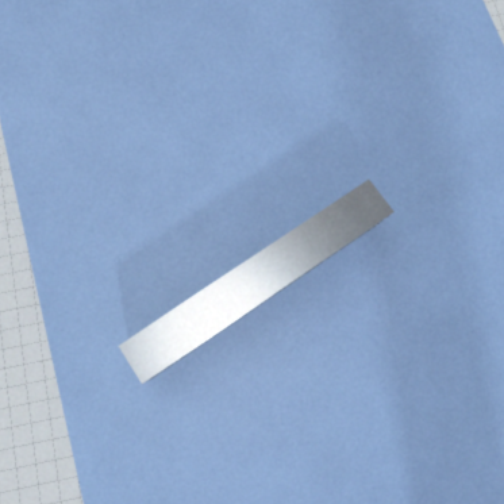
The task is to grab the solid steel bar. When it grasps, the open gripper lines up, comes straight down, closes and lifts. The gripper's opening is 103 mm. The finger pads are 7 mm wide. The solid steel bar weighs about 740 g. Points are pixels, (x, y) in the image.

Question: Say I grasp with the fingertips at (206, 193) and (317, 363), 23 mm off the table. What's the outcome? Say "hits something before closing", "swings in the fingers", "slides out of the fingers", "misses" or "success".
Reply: success
